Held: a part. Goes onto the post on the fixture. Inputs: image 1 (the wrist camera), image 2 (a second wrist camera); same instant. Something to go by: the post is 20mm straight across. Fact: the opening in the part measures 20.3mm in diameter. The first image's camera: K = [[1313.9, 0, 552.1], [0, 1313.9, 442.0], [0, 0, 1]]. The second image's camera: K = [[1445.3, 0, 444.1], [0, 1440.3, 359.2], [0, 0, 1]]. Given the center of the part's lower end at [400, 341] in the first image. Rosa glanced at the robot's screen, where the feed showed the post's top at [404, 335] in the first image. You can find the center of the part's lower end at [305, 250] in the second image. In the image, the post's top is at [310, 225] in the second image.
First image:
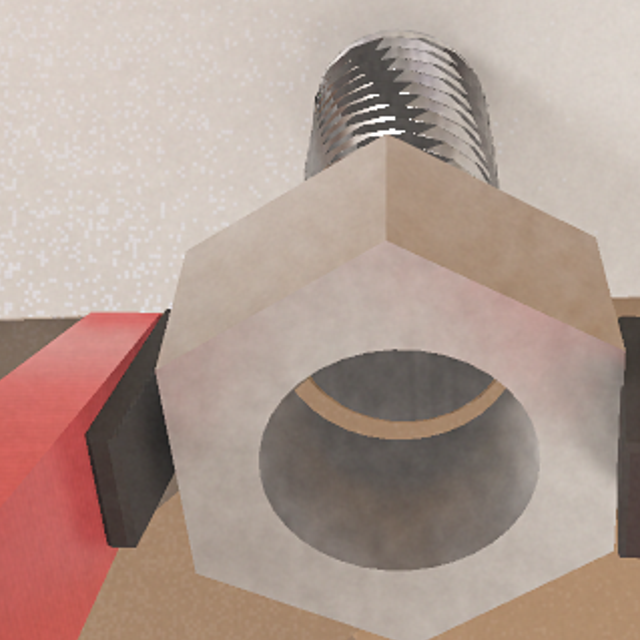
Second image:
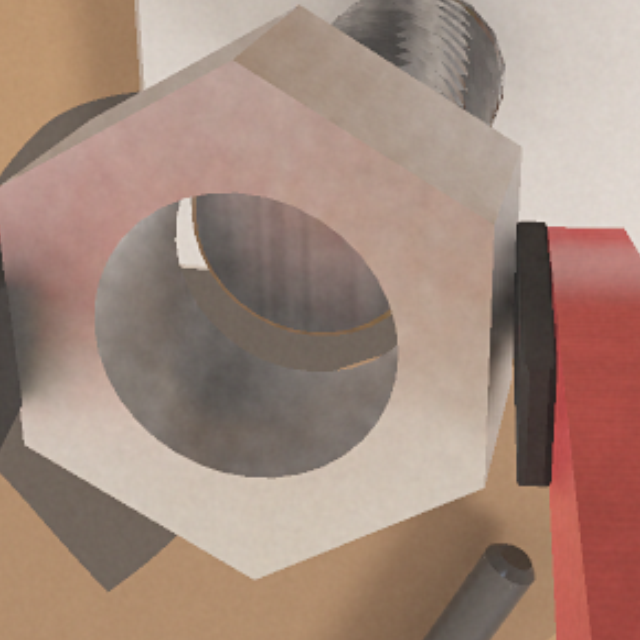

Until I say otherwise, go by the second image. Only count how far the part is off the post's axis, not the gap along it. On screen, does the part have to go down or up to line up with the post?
Up
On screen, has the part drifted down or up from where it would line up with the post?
Down
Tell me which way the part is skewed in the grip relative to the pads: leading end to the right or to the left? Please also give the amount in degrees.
7° right
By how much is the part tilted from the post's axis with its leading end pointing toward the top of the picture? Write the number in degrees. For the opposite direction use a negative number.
0
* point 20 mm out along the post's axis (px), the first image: [406, 481]
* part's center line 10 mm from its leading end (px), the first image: [400, 411]
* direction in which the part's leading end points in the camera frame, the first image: [-0.10, -0.60, 0.79]
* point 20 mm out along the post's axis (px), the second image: [237, 328]
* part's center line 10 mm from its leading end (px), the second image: [272, 300]
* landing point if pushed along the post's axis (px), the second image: [313, 238]
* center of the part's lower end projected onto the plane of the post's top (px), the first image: [399, 324]
